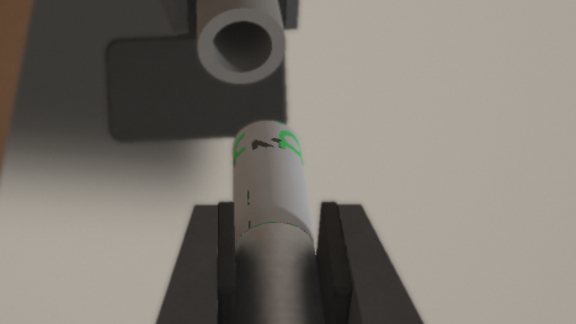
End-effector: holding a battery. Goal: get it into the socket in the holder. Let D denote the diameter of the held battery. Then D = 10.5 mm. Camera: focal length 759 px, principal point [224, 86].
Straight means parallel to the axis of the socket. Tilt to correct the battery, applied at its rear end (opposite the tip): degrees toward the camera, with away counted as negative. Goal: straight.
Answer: -2°

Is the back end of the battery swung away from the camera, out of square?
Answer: No

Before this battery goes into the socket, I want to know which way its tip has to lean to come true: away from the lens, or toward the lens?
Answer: Toward the lens

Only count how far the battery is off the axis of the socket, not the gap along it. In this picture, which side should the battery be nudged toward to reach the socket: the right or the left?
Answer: It should be nudged toward the left.

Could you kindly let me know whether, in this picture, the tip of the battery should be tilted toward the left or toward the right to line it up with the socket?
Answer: The tip should be tilted toward the left.

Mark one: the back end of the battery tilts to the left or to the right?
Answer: left

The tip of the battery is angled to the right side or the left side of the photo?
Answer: It is angled to the right side.
